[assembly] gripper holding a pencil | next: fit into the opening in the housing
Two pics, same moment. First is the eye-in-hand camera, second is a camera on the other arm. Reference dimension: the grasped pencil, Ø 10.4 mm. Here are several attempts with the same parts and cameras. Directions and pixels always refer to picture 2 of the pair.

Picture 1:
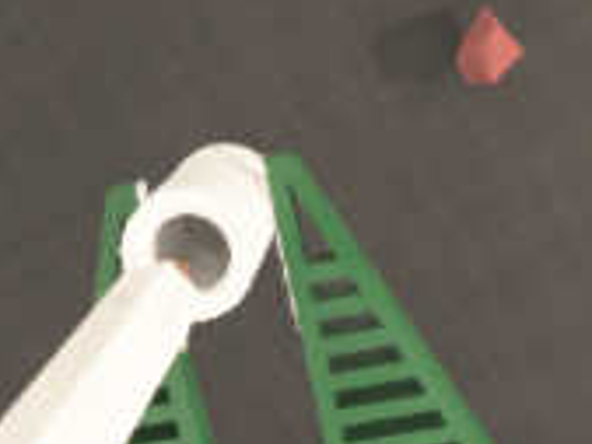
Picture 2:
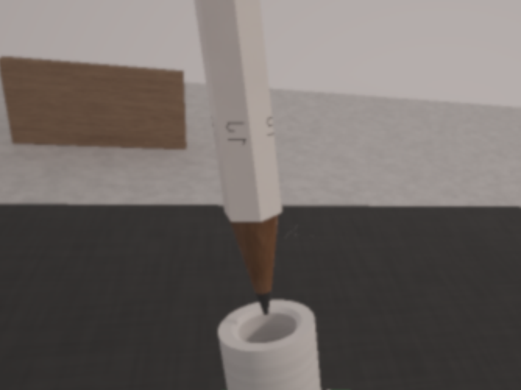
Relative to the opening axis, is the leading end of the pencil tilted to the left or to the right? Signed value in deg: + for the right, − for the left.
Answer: 0

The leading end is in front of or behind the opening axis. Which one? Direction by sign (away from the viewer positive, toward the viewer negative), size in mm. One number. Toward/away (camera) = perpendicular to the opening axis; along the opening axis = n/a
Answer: 0

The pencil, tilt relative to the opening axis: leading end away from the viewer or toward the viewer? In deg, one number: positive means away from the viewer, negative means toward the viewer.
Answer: 0

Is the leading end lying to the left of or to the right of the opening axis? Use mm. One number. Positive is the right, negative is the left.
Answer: 0

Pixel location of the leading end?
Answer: x=266, y=313

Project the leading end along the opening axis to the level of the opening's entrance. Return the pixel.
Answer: x=267, y=323

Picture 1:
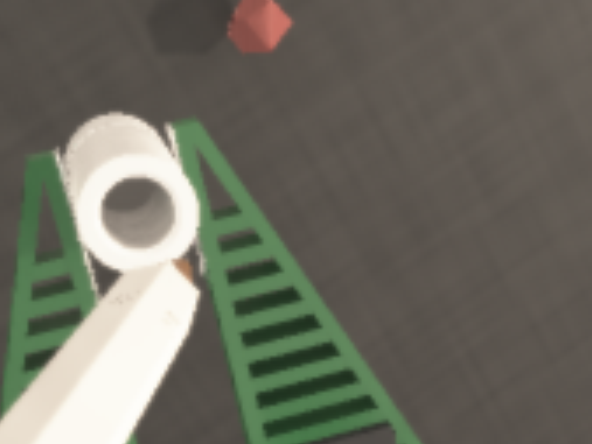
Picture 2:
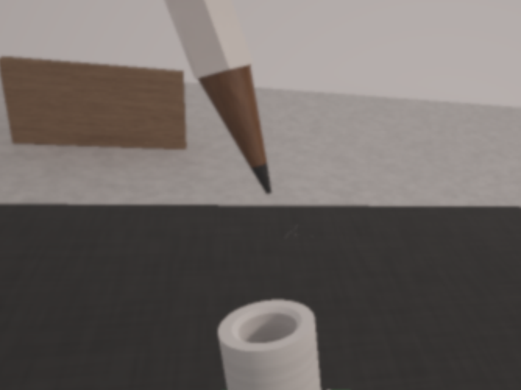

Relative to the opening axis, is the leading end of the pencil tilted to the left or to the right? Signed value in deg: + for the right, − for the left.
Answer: 13

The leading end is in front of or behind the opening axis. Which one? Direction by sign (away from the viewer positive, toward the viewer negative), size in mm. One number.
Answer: -2

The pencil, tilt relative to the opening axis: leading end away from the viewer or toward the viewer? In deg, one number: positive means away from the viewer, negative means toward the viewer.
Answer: -9

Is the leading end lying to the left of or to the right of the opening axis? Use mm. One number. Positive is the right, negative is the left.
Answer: 3

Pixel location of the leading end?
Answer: x=269, y=193

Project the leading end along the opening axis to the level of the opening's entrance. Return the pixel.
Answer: x=284, y=327

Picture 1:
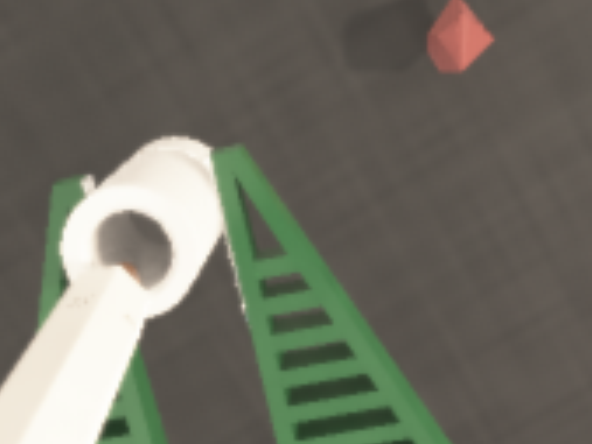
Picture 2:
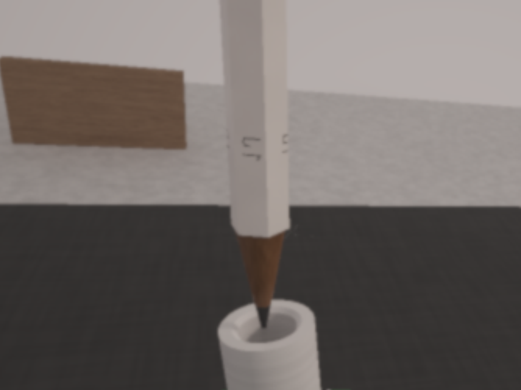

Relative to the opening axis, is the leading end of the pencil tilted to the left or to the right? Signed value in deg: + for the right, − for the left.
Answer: -4

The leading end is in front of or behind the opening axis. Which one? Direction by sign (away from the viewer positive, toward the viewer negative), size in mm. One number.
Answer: -1

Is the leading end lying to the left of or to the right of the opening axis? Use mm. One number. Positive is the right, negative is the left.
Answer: -1

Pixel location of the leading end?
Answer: x=263, y=327

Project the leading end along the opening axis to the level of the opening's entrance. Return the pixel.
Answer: x=263, y=328

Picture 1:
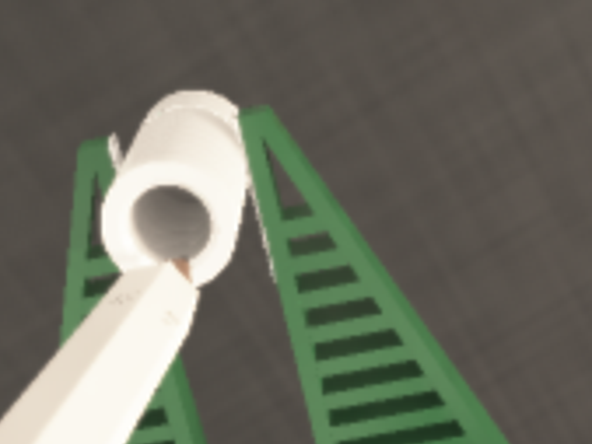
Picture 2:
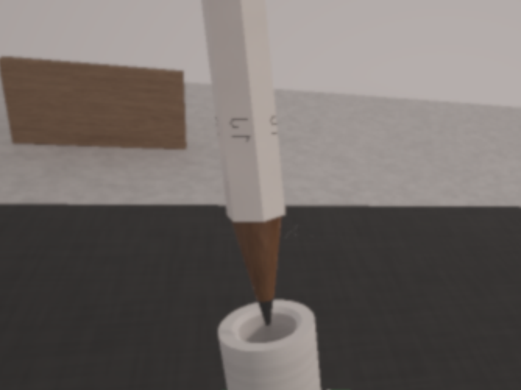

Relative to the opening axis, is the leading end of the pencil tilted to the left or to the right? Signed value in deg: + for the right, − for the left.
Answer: -1

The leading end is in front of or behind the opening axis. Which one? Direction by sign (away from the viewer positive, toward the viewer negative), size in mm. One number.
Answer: -4

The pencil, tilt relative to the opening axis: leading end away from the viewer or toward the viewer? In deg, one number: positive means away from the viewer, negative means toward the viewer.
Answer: -7

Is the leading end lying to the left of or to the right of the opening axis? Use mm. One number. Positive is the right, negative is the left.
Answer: 0

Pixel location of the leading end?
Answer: x=268, y=324

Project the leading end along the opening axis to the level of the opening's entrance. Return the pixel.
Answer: x=269, y=335
